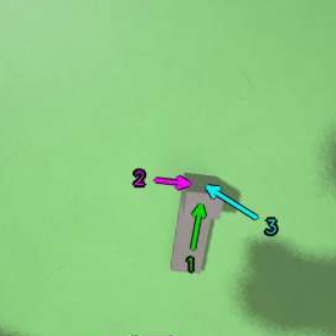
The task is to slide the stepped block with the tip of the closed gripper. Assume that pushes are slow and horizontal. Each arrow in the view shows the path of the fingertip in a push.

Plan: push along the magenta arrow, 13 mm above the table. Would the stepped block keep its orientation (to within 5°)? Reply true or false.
false
